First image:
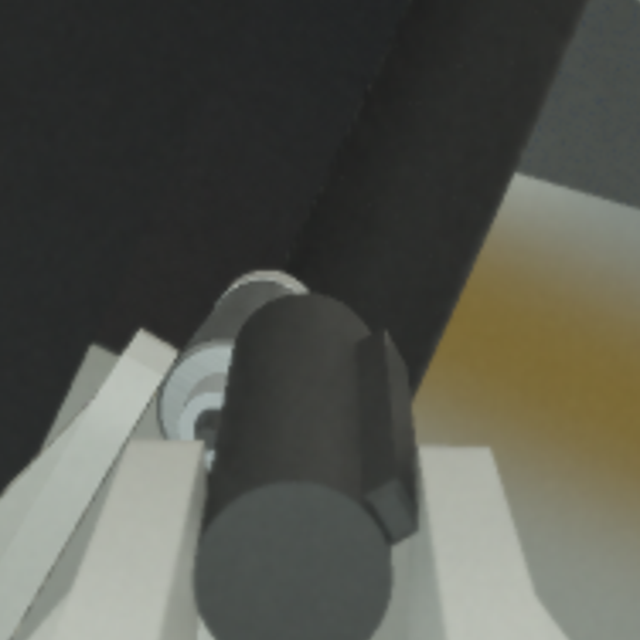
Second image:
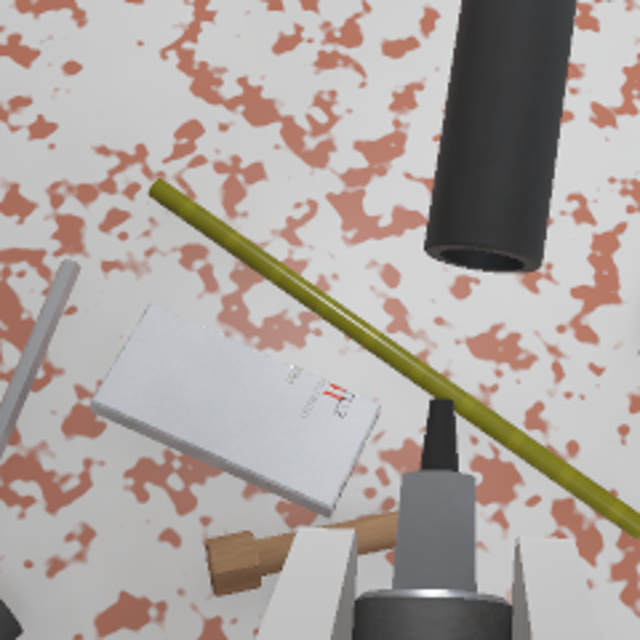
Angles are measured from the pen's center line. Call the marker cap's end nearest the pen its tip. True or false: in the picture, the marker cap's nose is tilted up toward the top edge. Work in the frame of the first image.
True
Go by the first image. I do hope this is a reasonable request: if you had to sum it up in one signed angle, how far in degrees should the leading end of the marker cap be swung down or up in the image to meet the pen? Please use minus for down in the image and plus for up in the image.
-9°
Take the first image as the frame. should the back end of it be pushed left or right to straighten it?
left
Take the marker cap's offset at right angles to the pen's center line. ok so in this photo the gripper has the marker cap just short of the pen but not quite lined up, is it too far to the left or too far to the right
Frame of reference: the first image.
too far to the right
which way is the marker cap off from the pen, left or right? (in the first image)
right
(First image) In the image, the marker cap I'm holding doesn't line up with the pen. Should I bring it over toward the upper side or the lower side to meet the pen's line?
lower
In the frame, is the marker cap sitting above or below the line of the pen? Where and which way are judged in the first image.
Above
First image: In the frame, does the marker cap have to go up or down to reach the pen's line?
It has to go down in the frame.
